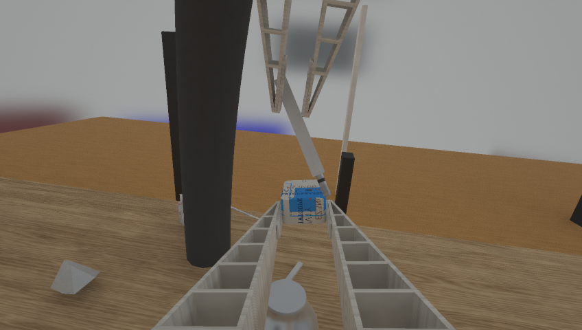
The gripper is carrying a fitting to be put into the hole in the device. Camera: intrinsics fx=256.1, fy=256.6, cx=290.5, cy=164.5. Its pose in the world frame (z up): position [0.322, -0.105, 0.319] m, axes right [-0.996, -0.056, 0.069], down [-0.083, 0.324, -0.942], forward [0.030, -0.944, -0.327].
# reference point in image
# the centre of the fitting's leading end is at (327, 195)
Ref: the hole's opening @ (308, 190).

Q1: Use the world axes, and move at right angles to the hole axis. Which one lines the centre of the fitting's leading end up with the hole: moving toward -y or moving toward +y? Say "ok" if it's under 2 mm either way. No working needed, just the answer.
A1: -y
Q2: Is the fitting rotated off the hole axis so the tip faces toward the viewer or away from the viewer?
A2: toward
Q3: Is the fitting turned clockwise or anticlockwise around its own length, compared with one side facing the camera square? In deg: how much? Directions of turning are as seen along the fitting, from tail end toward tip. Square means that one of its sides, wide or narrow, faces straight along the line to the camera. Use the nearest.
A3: Unclear from this view: somewhere between 46 degrees clockwise and 15 degrees anticlockwise. A closer look or another angle would help.
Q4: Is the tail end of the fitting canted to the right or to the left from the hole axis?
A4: left
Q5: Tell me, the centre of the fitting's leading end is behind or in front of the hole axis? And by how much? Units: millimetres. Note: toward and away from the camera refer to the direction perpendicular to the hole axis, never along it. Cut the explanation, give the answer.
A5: in front, 18.4 mm
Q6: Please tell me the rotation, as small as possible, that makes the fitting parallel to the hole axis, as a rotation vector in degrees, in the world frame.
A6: [-21, -20, 2]
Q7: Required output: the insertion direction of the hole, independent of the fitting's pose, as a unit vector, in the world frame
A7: [-0.12, 0.02, -0.99]
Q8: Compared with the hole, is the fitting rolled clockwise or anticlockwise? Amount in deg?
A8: Hard to tell from this view: probably between 48 degrees clockwise and 12 degrees anticlockwise. I'd look again from closer, or from another side.
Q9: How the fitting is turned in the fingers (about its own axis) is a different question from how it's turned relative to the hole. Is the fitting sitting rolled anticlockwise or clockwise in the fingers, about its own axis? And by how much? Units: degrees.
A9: Hard to tell from this view: somewhere between 32 degrees clockwise and 29 degrees anticlockwise. I'd look again from closer, or from another side.
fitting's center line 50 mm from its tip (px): (299, 125)
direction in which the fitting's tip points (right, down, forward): [0.37, 0.92, -0.09]
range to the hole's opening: 18.8 cm
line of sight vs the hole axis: 67 degrees
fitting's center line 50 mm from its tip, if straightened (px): (326, 118)
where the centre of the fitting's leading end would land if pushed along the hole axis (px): (327, 200)
